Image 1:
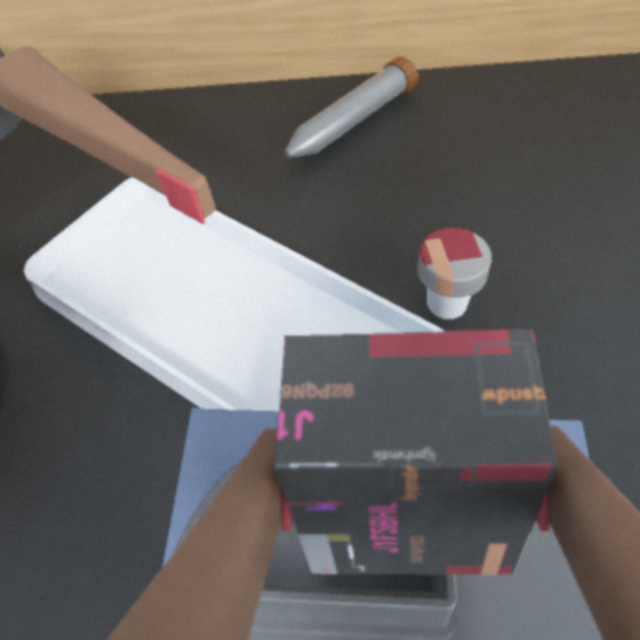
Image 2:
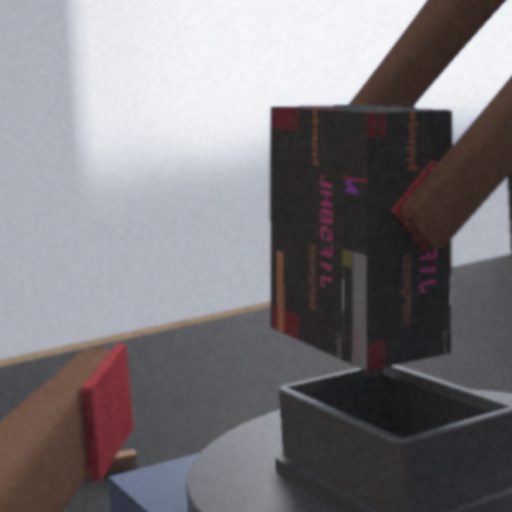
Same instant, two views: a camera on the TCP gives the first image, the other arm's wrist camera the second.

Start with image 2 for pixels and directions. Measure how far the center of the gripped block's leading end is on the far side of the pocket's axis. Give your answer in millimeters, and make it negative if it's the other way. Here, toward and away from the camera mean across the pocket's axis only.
13

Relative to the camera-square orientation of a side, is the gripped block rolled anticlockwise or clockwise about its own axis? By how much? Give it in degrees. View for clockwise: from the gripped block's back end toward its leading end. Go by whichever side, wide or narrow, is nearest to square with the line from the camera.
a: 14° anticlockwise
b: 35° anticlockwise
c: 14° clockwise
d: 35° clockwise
b

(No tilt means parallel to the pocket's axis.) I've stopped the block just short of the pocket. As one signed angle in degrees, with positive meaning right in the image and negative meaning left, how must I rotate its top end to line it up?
-3°

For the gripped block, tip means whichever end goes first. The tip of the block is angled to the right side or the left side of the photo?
It is angled to the left side.

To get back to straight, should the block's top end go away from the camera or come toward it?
Away

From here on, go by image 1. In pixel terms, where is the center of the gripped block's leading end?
(408, 517)

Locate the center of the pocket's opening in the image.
(342, 527)

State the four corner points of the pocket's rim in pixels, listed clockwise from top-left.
(255, 472), (433, 478), (439, 590), (243, 580)

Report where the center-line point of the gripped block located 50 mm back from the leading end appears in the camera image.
(409, 419)

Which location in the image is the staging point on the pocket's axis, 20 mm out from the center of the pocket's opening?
(341, 495)

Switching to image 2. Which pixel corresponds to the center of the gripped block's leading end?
(356, 340)

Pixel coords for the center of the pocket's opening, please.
(392, 396)

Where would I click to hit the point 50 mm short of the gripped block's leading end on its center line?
(356, 144)

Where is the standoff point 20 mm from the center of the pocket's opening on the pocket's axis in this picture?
(387, 313)

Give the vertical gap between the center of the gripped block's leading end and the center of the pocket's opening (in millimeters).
11 mm

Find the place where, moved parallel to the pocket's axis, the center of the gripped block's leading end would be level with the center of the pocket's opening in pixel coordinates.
(358, 382)

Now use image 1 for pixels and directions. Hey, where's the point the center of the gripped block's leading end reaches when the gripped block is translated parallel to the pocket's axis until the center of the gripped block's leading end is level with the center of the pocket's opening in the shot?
(405, 533)
